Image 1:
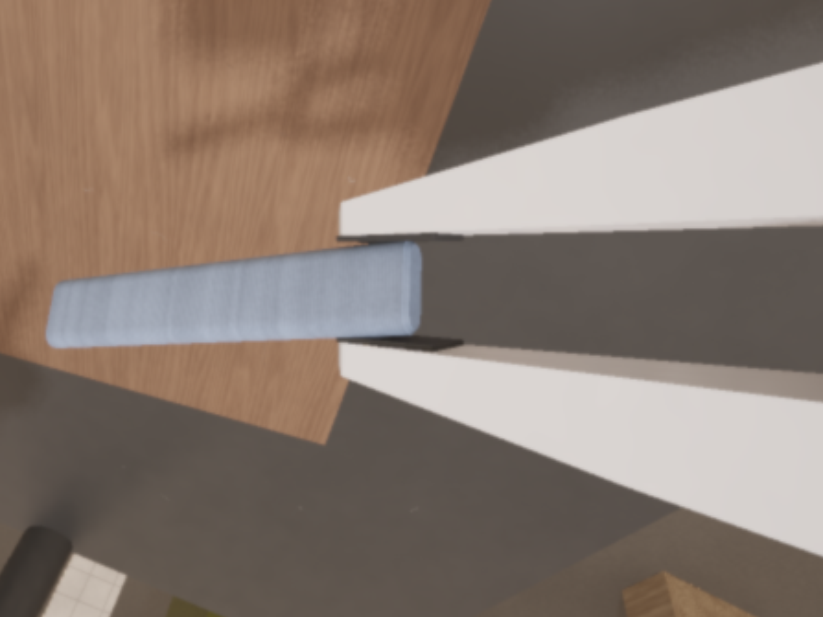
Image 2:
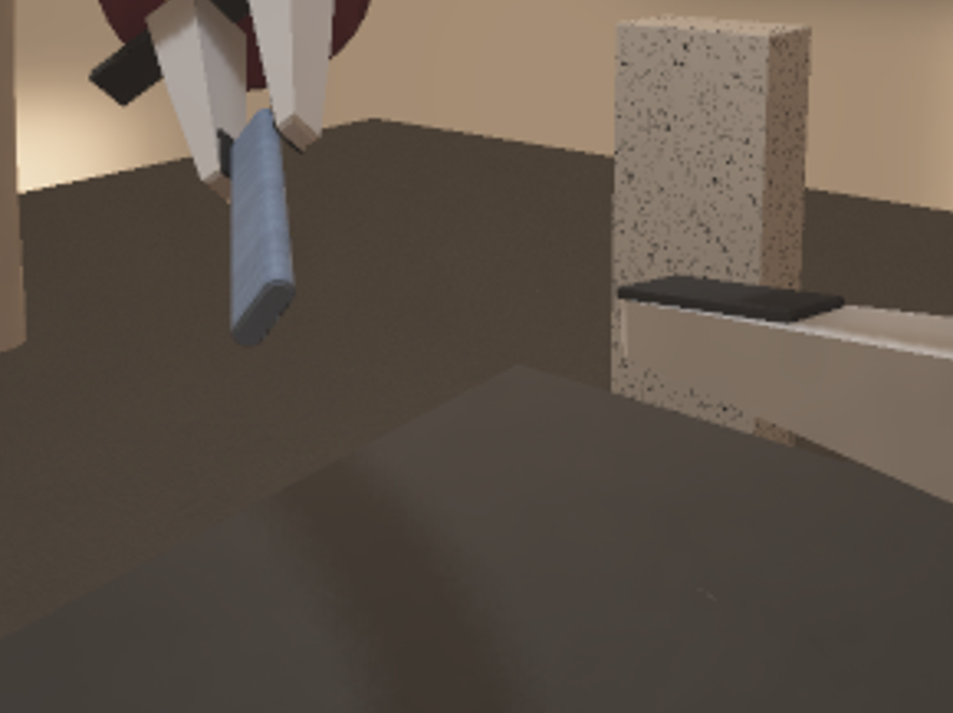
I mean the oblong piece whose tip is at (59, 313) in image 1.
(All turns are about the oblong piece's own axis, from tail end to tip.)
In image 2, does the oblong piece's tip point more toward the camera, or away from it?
toward
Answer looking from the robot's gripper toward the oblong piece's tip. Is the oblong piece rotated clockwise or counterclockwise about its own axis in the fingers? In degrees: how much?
16 degrees clockwise
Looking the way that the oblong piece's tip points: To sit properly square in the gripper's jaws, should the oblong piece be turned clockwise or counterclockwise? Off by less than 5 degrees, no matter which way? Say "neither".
counterclockwise
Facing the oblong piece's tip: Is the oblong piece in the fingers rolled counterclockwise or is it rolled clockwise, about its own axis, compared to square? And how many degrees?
16 degrees counterclockwise
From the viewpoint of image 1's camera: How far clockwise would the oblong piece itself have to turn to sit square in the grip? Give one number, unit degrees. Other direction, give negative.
-16
